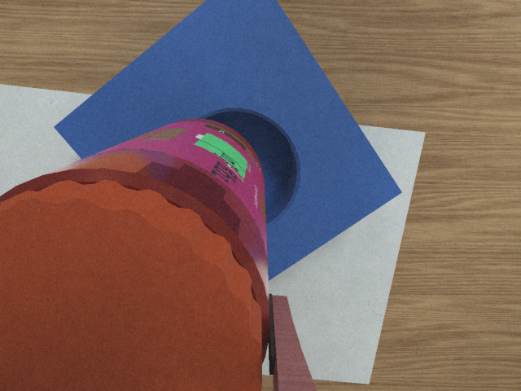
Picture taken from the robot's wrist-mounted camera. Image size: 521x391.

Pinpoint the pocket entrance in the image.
[235, 174]
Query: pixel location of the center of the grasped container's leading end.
[199, 184]
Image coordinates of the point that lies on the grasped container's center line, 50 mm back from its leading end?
[180, 214]
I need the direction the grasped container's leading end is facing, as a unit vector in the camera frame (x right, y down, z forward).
[-0.01, -0.28, 0.96]
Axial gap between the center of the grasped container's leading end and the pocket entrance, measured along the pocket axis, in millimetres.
Unclear when looking along the axis: roughly 18 to 42 mm. A look from the side would settle it.
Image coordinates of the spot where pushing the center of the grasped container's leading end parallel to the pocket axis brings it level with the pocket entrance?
[208, 170]
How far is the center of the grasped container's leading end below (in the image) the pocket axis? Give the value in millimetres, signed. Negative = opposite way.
-3.0
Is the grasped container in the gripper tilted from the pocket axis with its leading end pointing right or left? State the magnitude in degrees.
0°
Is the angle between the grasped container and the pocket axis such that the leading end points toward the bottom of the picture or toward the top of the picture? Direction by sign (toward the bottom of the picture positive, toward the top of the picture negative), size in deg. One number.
0
